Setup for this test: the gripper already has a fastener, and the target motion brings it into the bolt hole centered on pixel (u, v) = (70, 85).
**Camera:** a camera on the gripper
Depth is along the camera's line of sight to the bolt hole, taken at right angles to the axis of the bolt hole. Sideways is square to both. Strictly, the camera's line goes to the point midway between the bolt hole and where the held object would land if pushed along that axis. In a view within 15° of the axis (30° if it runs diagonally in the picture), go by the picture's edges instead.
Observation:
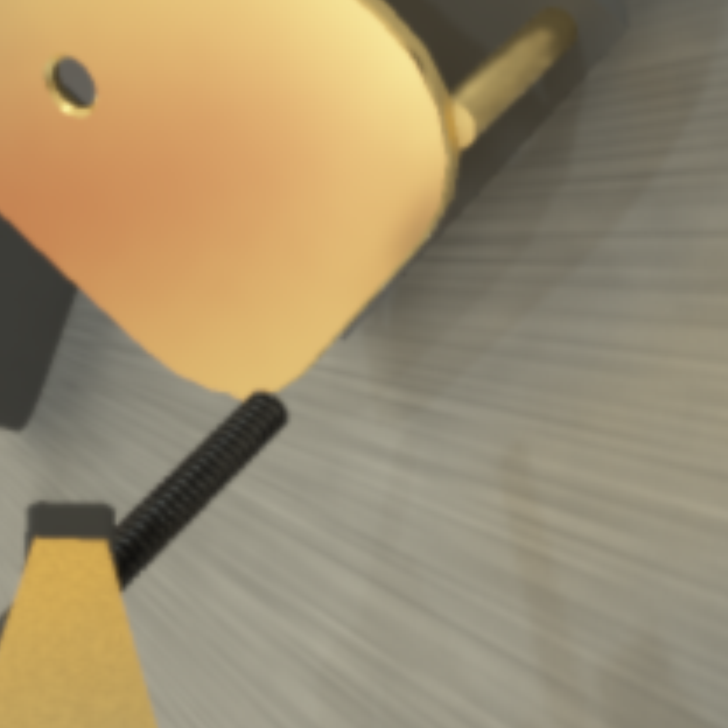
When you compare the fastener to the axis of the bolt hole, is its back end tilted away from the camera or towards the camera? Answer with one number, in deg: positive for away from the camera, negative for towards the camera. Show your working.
Leading end at (270, 408)
20 mm back along its center line: (152, 524)
If it were straight, that would be at (154, 523)
The difference has a component of 2.2 px away from the camera
At about 5.91 px/mm, that's 2.2 / 5.91 = 0.4 mm
Its back end leans asin(0.4 / 20) = 1° that way, so its leading end points towards the camera
=> 1
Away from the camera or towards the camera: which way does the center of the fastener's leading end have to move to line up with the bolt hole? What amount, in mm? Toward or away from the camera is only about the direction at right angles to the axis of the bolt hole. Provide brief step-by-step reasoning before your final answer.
Leading end at (270, 408), bolt hole at (70, 85)
Gap along the axis ≈ 15.4 mm
Pushed straight in, it lands at (348, 330)
Its miss has a component of 60.8 px towards the camera
Scale that way ≈ 6.19 px/mm
Offset = 60.8 / 6.19 = 9.8 mm
=> away, 9.8 mm
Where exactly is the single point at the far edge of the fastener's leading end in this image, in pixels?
(257, 415)
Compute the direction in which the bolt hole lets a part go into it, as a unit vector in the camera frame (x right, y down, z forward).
[0.63, -0.54, 0.56]
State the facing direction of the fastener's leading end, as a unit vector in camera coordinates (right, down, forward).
[0.63, -0.55, 0.55]
